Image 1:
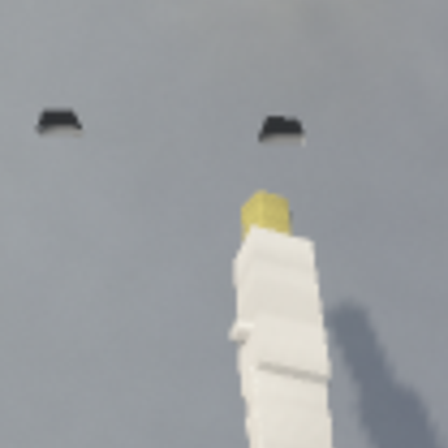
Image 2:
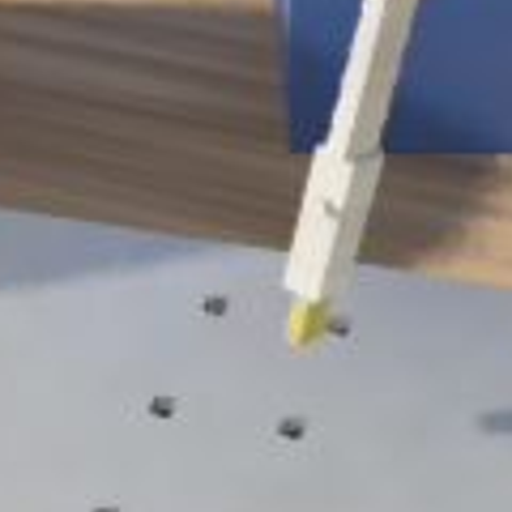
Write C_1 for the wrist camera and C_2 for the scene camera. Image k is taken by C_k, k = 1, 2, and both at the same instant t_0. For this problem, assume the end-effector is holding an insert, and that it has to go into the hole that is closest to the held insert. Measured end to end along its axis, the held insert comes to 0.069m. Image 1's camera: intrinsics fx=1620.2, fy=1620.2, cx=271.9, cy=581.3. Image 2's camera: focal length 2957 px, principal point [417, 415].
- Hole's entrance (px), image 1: [282, 130]
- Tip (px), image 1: [268, 204]
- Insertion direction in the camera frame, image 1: [0.07, -0.68, 0.73]
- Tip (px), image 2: [301, 336]
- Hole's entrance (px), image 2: [292, 427]
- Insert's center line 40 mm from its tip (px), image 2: [387, 16]
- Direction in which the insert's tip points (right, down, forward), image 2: [-0.25, 0.85, 0.47]
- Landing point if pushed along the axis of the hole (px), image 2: [299, 430]
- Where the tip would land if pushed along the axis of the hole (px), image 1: [278, 139]
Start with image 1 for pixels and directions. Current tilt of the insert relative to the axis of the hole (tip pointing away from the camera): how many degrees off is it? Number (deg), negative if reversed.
-10
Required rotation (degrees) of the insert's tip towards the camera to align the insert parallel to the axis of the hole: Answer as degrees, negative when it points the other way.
-10
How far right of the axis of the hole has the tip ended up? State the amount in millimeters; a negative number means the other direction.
0
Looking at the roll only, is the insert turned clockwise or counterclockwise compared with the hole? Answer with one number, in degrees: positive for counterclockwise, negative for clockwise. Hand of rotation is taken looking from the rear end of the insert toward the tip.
-22
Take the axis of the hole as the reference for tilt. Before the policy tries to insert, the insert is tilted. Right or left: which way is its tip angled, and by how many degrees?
Left, 9 degrees
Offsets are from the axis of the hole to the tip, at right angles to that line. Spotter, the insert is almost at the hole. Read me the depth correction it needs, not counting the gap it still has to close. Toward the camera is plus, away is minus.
+1 mm
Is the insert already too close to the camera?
No
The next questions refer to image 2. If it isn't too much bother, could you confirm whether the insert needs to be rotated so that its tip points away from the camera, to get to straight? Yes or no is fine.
Yes
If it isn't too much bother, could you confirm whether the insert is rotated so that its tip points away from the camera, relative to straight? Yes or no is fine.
No
